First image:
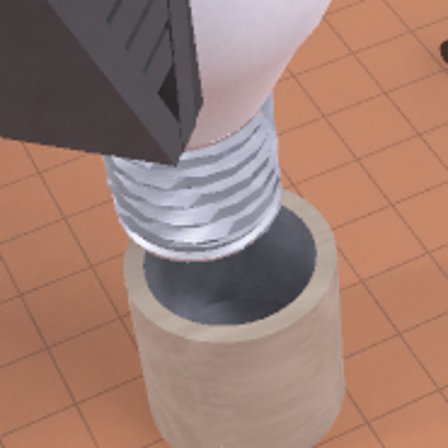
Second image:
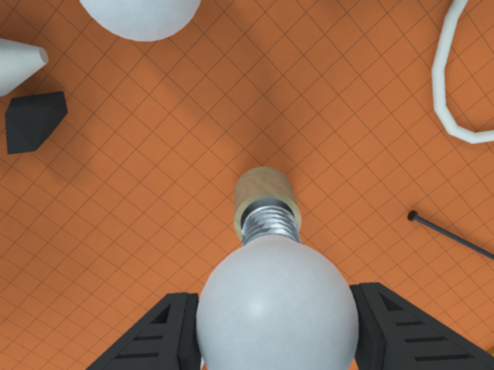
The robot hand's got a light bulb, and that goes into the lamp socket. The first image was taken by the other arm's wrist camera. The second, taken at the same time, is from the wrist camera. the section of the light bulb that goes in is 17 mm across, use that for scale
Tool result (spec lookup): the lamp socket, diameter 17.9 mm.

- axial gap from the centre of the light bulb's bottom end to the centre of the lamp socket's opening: 8 mm
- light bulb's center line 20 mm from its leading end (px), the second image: (272, 269)
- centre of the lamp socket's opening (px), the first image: (230, 258)
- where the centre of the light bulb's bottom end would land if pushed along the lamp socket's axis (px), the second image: (268, 215)
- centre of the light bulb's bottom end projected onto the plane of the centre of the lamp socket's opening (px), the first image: (207, 253)
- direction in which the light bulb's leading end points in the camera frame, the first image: [0.05, 0.67, 0.74]
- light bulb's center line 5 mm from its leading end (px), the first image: (193, 167)
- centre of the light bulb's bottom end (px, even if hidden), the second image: (270, 228)
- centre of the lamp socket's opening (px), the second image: (267, 222)

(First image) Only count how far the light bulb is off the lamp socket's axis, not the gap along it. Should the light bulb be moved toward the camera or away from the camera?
toward the camera

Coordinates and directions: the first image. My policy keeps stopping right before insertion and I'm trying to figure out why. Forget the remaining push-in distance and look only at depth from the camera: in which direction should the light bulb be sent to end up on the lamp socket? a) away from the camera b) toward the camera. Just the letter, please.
b
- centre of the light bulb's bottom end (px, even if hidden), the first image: (199, 200)
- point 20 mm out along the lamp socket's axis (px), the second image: (273, 258)
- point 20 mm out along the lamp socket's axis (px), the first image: (211, 118)
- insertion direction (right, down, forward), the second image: [-0.03, -0.40, 0.92]
